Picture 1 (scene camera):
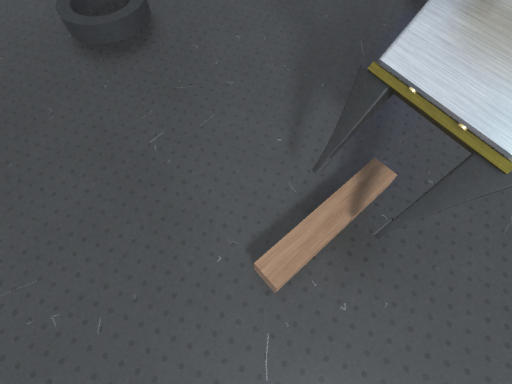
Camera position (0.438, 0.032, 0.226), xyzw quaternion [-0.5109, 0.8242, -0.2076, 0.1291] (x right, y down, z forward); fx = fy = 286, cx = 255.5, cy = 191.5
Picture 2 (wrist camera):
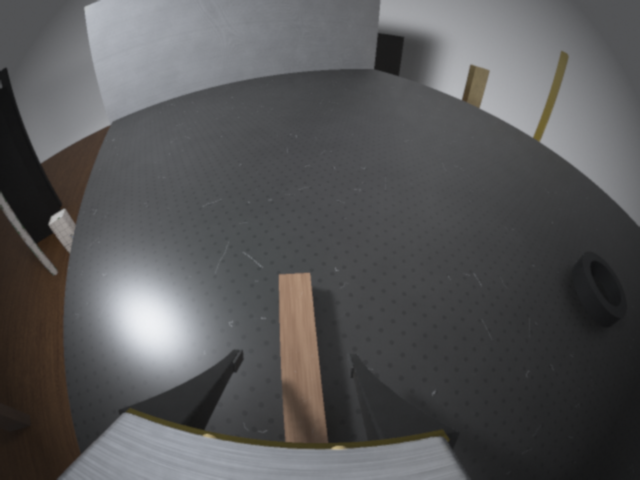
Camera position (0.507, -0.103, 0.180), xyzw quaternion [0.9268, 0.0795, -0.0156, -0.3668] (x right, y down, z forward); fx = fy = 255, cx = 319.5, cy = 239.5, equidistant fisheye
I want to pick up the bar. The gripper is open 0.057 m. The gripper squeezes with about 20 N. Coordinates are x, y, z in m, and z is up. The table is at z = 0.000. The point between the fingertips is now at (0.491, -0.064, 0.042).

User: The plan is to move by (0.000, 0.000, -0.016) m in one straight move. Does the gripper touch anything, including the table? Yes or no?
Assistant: No

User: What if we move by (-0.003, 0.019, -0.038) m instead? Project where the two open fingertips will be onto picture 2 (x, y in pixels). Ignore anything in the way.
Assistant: (259, 345) and (338, 348)

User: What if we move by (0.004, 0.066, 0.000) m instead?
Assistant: (279, 264) and (362, 265)
